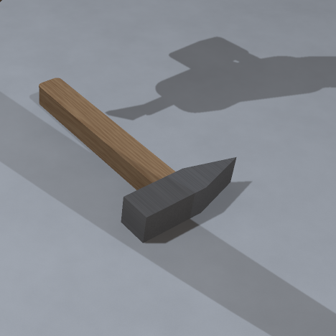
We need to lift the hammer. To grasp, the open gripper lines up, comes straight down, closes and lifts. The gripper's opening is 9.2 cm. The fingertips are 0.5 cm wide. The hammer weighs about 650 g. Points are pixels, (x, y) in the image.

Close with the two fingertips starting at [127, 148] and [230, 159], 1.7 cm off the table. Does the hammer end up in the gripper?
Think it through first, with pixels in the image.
Way in: a finger hits the hammer at [125, 142].
Answer: No.
